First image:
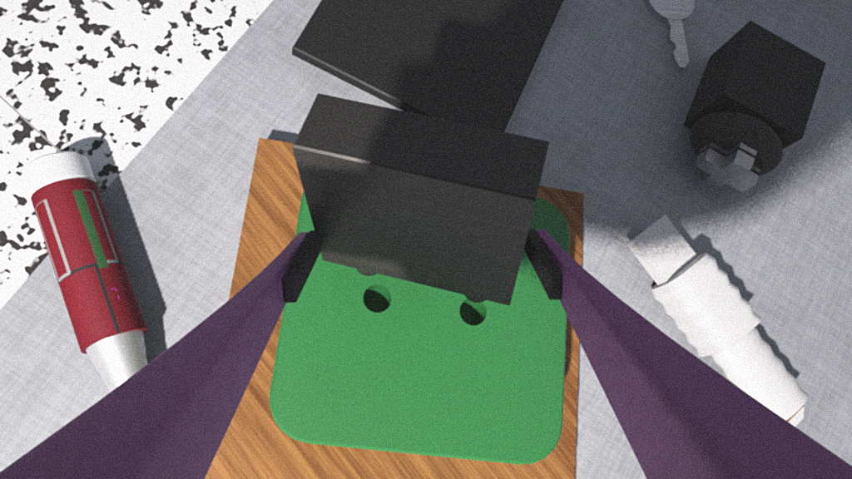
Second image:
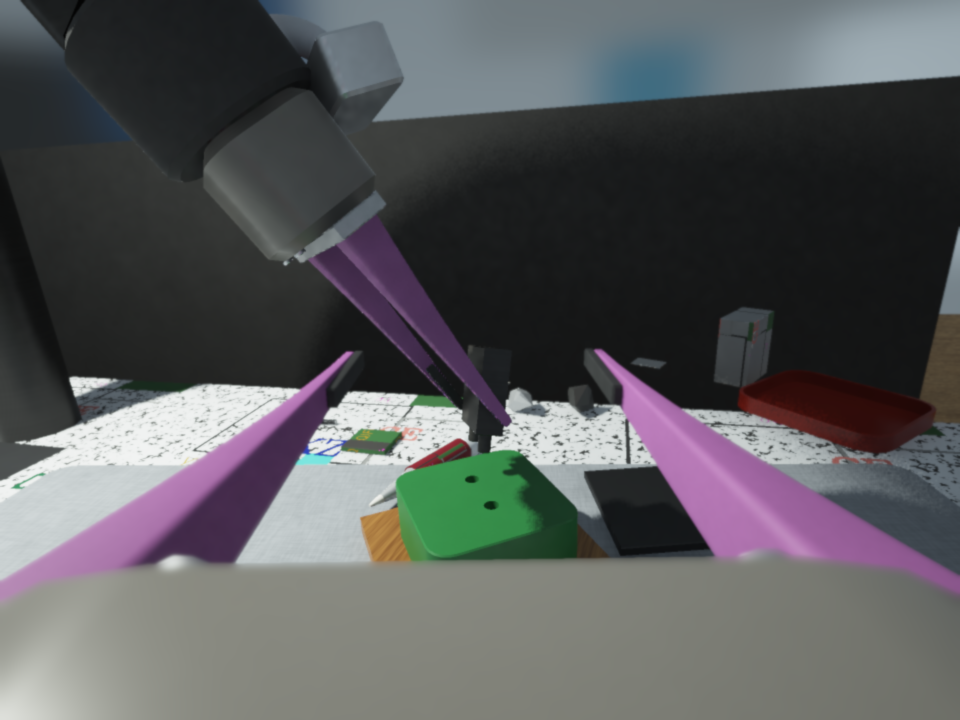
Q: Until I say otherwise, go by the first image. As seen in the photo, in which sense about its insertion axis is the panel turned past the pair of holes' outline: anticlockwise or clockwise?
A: clockwise

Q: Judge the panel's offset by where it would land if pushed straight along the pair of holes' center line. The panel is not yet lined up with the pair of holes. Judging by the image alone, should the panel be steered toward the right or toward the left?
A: Toward the right

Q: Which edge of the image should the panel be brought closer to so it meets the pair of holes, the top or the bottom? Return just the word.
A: bottom

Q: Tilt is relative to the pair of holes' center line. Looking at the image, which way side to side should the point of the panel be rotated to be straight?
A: Left

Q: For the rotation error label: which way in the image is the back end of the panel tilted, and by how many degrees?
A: Left, 11°

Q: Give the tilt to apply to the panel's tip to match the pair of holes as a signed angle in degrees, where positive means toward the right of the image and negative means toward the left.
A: -11°

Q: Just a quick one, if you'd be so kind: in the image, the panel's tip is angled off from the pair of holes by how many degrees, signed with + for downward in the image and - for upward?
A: +15°

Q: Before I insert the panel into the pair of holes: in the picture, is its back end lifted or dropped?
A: Lifted

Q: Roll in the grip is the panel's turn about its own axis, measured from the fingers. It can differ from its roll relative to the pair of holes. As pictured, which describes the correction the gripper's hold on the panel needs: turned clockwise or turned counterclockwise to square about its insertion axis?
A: It needs to be turned counterclockwise.
